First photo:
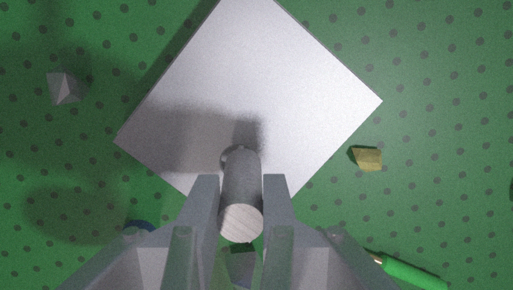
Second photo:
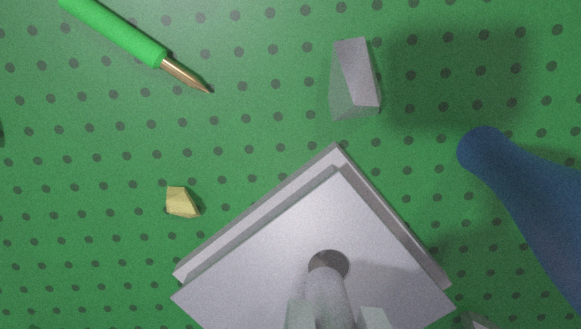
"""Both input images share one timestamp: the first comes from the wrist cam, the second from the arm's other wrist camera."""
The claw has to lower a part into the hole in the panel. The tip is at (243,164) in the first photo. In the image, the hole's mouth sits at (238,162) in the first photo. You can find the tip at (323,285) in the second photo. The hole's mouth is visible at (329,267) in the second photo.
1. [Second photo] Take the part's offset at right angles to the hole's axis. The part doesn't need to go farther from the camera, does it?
No, it doesn't.
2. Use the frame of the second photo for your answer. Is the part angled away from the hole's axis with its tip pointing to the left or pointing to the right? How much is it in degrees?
left, 3 degrees
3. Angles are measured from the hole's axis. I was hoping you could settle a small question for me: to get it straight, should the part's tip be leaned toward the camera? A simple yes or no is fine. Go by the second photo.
Yes
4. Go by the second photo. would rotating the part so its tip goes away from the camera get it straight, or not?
no
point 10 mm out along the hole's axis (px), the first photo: (237,168)
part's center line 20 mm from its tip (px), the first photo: (242,185)
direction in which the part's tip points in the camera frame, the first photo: [0.00, -0.41, 0.91]
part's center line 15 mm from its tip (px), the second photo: (327,304)
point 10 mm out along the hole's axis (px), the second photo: (330,281)
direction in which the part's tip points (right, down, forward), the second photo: [0.00, -0.22, 0.98]
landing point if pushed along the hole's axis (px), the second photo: (322,270)
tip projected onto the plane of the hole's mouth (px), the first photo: (243,157)
